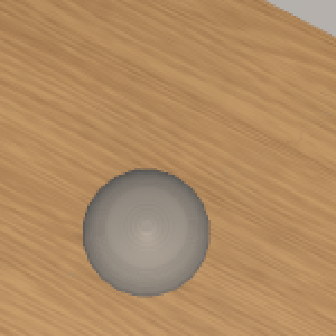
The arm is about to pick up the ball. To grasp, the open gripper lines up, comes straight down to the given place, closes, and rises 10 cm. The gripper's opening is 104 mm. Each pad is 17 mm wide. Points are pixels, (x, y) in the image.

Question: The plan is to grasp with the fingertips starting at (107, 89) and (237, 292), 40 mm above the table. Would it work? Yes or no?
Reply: No
